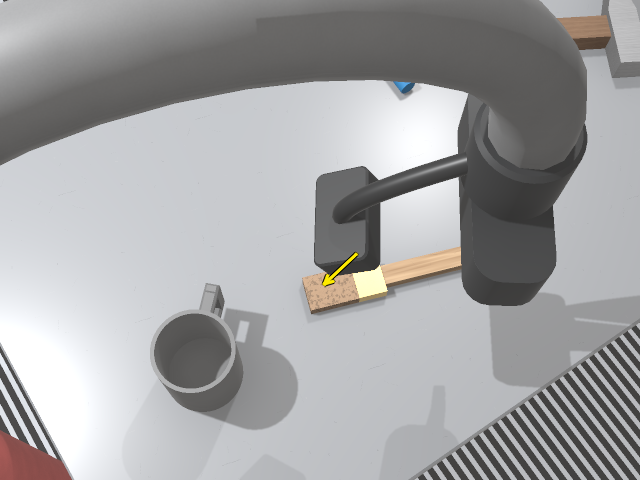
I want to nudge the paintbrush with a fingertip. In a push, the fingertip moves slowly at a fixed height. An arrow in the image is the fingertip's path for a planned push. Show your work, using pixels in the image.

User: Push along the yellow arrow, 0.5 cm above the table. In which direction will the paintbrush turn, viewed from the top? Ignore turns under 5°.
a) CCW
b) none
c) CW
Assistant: Center of mass: (379, 278)
Path: (356, 254) to (324, 283)
Looking along the push, its line passes 3.1 cm right of the center of mass.
Pushing on the right turns it counterclockwise.
Answer: a
